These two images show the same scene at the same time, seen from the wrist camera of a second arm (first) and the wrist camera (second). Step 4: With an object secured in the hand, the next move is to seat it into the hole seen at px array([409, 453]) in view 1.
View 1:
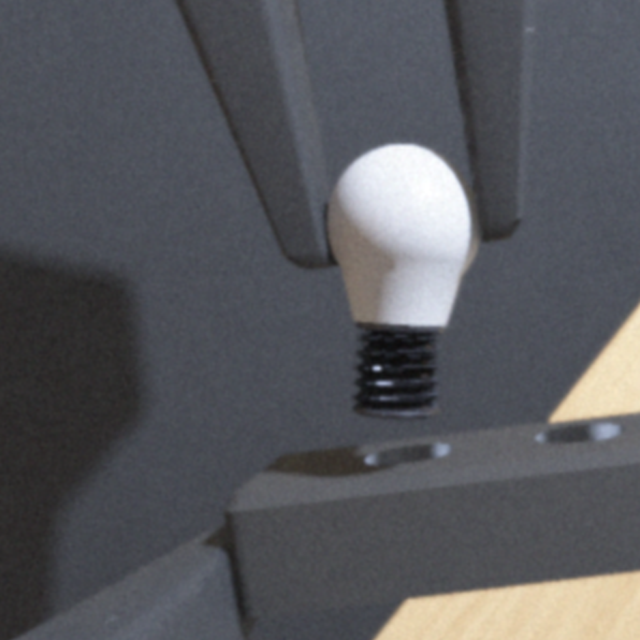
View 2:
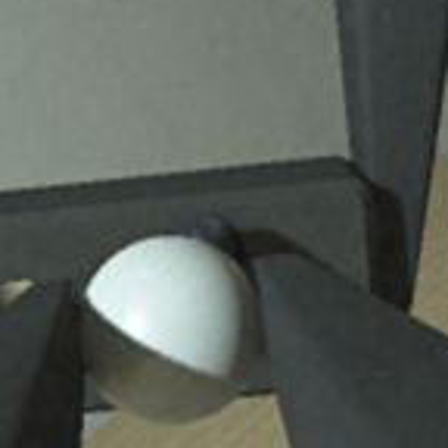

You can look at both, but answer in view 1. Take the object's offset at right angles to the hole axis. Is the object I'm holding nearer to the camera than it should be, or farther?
It's nearer than it should be.

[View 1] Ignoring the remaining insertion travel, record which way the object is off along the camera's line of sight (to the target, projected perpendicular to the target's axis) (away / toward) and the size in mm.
Toward, 10 mm

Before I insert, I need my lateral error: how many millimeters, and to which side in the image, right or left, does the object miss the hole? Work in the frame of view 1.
1 mm, left

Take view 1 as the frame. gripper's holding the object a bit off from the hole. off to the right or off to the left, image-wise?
to the left

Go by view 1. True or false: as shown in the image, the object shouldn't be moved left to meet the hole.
True

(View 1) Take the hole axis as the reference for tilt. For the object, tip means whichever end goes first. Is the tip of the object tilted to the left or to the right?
The tip is tilted to the left.

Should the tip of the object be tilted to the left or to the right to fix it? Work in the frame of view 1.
The tip should be tilted to the right.

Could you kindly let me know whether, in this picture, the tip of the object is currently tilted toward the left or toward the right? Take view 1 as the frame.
The tip is tilted toward the left.
